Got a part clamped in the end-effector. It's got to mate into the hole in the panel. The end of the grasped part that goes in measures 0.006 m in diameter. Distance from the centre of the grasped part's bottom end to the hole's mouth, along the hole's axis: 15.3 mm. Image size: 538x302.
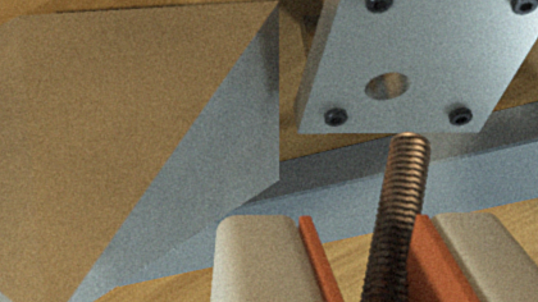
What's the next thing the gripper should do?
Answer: Tilt the part's tail end 19° right and 10° away from the camera, pivoting on its tip. Shift the part 0.0012 m left and 0.0062 m away from the camera. Then slide it straight in.
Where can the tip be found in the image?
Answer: (411, 143)
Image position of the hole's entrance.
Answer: (387, 86)
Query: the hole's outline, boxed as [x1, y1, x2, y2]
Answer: [364, 72, 410, 100]
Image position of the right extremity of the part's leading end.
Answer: (431, 144)
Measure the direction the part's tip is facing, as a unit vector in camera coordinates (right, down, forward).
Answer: [0.29, -0.71, 0.64]
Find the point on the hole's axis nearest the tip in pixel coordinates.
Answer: (408, 166)
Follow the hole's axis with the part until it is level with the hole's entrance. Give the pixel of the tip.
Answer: (388, 62)
